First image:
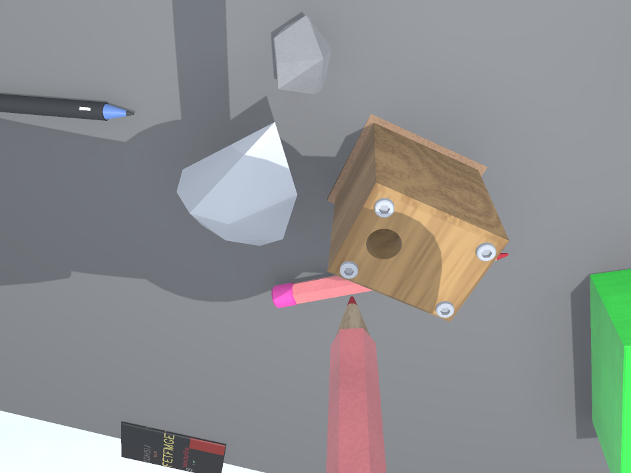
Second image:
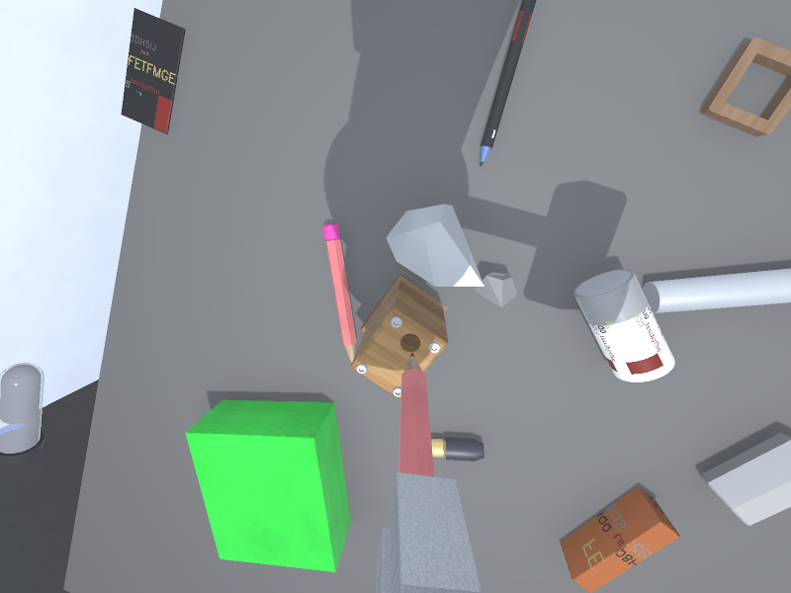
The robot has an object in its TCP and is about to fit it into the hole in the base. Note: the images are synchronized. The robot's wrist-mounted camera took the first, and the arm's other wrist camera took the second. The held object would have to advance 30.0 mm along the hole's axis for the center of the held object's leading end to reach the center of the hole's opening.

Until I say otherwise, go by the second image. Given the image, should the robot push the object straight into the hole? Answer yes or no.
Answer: No. Swing the object's back end 3° left and 2° towards the camera, pivoting on its leading end. Shift the object 1 mm left and 9 mm away from the camera. Then slide it straight in.
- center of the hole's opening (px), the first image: (383,244)
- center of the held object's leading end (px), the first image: (352,298)
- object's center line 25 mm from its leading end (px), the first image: (353,356)
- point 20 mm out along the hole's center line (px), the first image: (385,279)
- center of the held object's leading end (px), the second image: (412,353)
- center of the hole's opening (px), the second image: (410,342)
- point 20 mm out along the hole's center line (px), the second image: (408,360)
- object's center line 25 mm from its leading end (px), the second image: (413,386)
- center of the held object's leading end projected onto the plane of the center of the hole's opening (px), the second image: (414,327)
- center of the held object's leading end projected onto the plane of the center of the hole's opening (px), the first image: (354,242)
